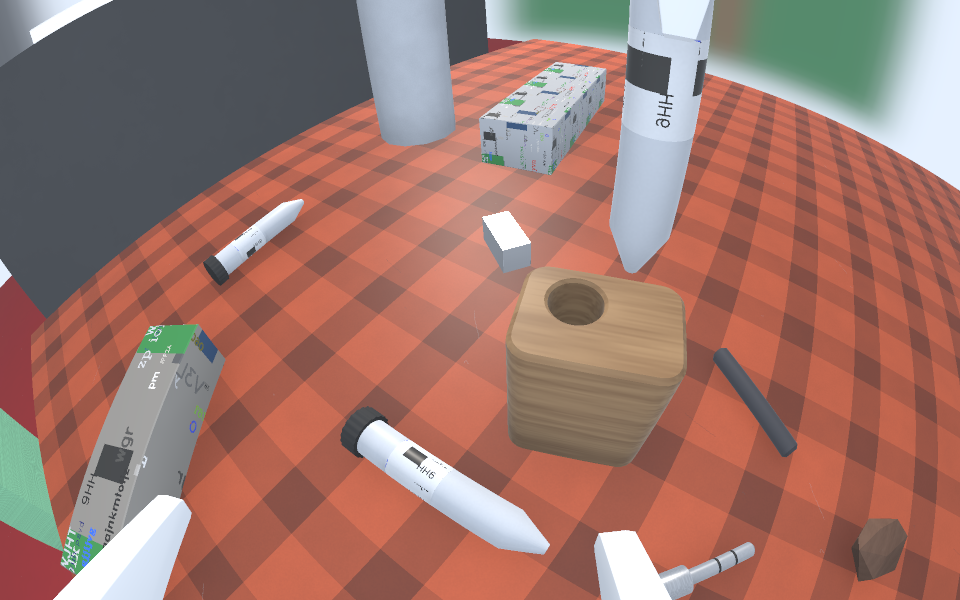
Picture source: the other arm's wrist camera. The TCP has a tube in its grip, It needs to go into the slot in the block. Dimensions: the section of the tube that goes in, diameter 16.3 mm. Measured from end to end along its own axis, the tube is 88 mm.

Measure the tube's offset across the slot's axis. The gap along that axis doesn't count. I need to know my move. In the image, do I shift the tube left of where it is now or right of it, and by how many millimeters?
Left of it, 14 mm

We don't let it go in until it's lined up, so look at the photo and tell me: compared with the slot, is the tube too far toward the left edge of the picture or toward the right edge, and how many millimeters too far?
Toward the right edge, 14 mm

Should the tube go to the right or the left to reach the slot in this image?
The left
